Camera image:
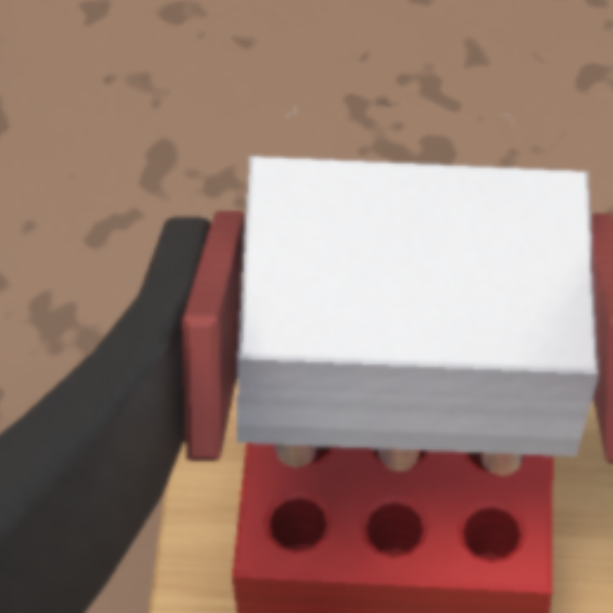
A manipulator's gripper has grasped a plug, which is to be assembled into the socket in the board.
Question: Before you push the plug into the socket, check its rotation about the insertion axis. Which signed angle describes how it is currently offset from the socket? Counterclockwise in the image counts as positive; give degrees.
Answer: +3°
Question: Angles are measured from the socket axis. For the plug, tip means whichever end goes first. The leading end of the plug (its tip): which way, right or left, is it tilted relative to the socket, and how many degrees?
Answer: Left, 4°
